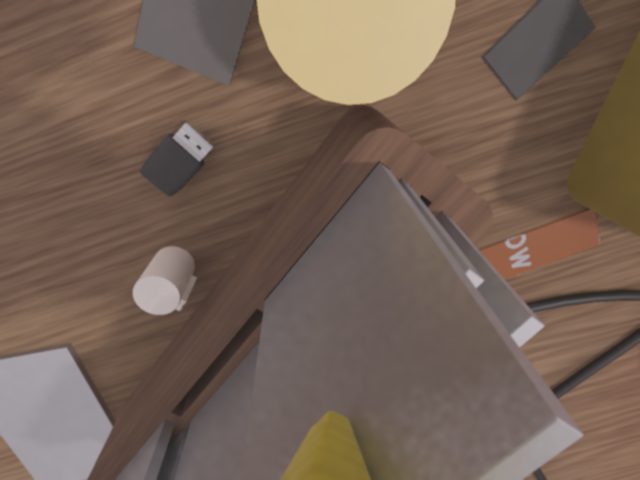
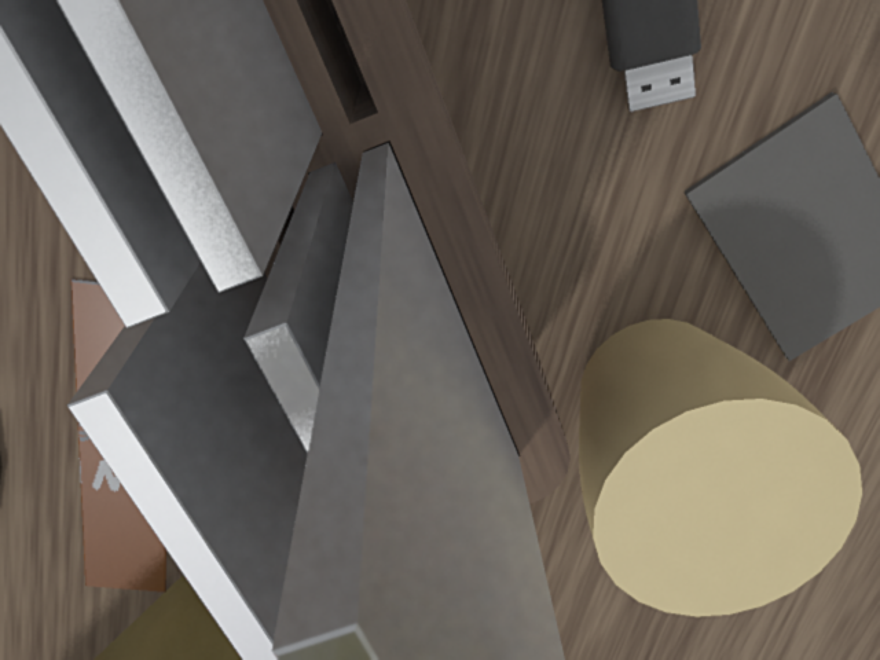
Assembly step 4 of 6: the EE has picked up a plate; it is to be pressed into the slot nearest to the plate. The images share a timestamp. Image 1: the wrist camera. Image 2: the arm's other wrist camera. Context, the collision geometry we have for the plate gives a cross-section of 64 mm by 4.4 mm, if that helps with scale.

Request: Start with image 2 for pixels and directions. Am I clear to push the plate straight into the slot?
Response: Yes. It's lined up and straight, so push it straight in.
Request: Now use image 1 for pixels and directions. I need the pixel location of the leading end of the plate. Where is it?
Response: [323, 239]
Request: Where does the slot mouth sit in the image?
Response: [323, 239]
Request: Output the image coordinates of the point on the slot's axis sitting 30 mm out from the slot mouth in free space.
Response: [328, 285]
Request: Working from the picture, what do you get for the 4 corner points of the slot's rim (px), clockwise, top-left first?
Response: [379, 160], [390, 169], [274, 306], [263, 300]
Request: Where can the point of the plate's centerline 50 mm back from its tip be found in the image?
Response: [334, 331]
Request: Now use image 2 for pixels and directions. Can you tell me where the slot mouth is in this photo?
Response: [448, 317]
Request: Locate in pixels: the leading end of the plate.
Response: [447, 318]
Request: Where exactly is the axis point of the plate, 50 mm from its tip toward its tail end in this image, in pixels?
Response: [470, 498]
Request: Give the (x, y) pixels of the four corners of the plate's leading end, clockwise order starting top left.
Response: [362, 152], [388, 142], [518, 456], [497, 463]
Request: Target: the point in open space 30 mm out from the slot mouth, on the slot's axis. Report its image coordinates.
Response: [459, 407]
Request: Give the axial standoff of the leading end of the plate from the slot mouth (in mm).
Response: 0.2 mm
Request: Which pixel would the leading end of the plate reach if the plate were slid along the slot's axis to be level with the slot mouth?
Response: [447, 318]
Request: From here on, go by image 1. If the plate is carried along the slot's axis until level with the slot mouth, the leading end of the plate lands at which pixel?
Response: [323, 239]
